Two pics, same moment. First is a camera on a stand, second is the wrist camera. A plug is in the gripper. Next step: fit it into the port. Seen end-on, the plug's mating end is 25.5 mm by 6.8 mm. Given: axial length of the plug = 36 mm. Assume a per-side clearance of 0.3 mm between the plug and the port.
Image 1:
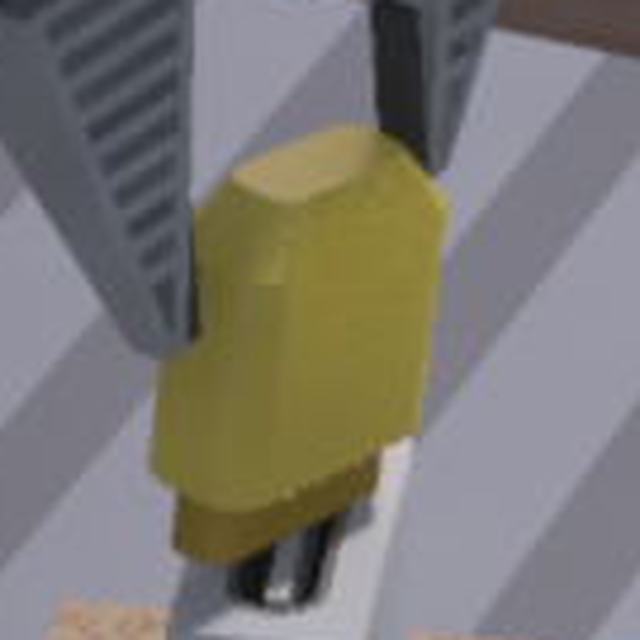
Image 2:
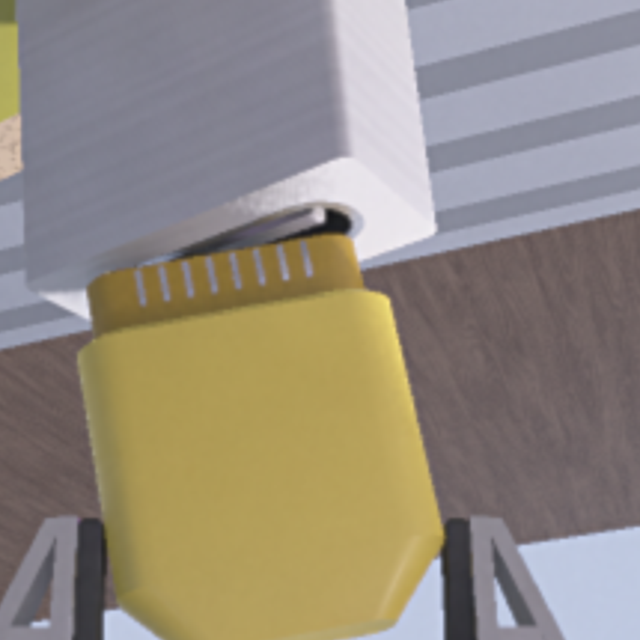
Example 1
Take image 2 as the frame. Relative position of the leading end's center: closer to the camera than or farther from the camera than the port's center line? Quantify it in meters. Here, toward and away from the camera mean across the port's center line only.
Closer, 0.0014 m
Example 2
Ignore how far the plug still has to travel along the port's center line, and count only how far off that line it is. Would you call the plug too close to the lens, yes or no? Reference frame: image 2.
Yes
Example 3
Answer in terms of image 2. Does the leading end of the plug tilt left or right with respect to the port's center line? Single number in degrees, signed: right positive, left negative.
-6
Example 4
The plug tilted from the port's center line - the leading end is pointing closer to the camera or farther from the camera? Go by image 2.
Closer
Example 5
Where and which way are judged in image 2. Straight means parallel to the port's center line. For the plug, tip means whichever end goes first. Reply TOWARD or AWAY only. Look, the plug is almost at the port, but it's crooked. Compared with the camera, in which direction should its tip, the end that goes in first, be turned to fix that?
AWAY
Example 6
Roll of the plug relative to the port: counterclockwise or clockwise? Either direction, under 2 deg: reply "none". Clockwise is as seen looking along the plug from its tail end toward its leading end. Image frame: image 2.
Clockwise
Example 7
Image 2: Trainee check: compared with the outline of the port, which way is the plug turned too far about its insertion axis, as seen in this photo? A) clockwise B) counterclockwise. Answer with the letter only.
A
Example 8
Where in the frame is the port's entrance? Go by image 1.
(292, 531)
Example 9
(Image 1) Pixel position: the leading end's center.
(275, 515)
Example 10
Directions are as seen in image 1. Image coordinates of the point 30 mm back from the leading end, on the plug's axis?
(311, 223)
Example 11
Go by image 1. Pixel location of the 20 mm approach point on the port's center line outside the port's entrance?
(296, 344)
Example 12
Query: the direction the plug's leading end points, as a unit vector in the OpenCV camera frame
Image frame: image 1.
[-0.11, 0.86, 0.50]
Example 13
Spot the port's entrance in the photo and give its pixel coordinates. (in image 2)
(227, 259)
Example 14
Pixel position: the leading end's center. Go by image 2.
(220, 267)
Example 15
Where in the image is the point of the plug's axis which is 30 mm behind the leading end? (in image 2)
(281, 575)
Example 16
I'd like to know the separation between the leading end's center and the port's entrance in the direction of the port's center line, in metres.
0.0015 m
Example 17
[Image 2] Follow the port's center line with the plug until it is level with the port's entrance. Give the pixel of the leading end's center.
(219, 252)
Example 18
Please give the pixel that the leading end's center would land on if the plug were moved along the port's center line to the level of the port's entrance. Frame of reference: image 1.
(275, 529)
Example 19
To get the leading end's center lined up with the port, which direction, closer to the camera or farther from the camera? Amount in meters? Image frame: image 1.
Closer, 0.0003 m
